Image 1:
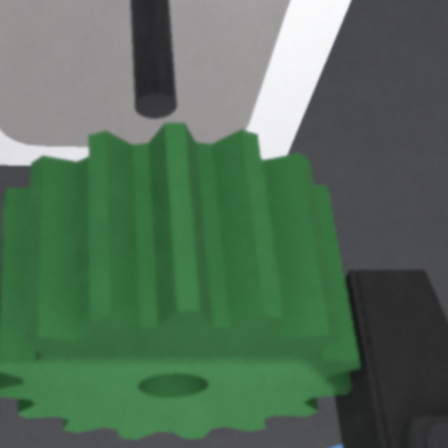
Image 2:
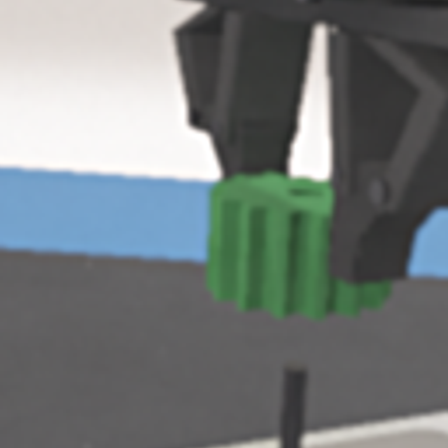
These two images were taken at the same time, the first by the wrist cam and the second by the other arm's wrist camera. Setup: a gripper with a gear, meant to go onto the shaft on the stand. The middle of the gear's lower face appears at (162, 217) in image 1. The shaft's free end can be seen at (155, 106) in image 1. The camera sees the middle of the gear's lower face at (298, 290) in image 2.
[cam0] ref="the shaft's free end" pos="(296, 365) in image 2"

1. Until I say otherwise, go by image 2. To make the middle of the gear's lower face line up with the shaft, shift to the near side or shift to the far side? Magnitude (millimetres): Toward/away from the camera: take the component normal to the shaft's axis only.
0.3 mm to the far side

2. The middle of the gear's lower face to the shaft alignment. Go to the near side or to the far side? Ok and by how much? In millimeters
0.3 mm to the far side

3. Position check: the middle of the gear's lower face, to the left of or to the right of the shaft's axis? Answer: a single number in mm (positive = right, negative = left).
-0.6
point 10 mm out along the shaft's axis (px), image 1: (159, 166)
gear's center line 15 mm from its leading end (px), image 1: (169, 327)
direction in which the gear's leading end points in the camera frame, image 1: [0.00, -0.83, 0.56]
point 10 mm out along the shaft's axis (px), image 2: (298, 324)
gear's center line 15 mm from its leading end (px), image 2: (302, 224)
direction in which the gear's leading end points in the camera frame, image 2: [-0.07, 0.92, 0.38]
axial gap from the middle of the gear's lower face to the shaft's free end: 18.2 mm
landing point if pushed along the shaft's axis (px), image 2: (293, 365)
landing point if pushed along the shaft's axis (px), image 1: (156, 103)
